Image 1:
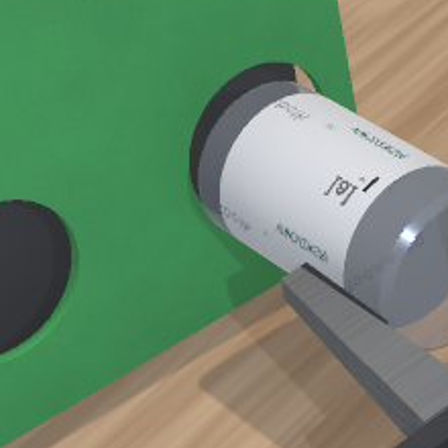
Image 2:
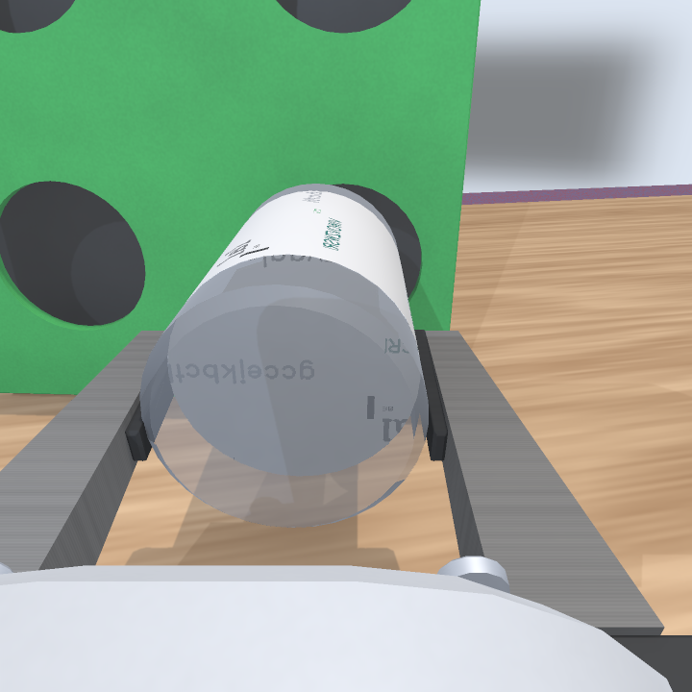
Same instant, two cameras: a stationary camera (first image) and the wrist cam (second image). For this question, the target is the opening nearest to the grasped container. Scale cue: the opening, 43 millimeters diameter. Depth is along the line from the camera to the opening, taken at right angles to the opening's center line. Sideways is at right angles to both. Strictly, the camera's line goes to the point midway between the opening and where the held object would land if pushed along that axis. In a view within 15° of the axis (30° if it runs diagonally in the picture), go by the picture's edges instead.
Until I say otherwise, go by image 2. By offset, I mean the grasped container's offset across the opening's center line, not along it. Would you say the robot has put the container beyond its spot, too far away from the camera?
No
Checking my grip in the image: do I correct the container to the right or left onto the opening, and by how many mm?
Right, 6 mm
